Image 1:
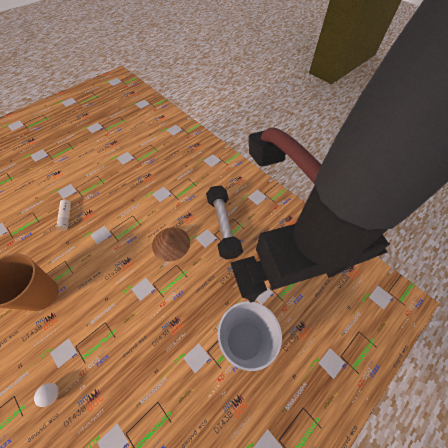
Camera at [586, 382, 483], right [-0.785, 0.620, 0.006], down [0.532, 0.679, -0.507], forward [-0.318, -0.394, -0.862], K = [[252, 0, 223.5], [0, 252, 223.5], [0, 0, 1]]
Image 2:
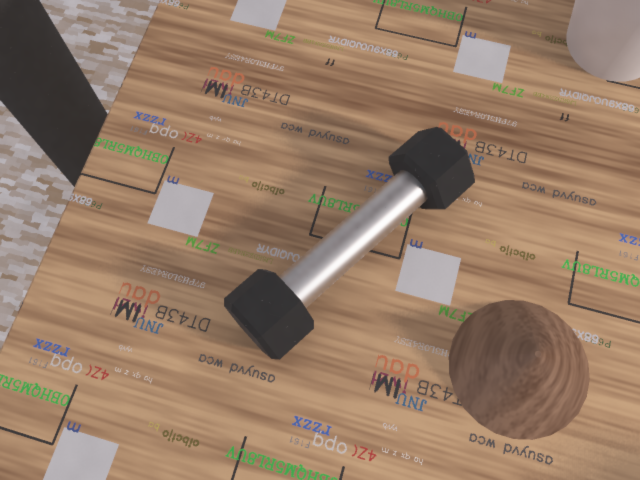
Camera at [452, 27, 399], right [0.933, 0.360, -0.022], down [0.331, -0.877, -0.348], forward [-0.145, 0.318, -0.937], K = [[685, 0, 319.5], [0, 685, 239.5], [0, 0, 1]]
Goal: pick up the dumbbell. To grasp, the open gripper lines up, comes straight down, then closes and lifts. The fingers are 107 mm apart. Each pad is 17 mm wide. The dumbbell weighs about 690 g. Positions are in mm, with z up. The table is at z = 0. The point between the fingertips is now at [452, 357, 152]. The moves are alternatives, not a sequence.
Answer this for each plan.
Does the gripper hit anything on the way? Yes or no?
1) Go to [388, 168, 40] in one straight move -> No
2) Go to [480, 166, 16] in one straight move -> Yes
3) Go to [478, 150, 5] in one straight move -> Yes
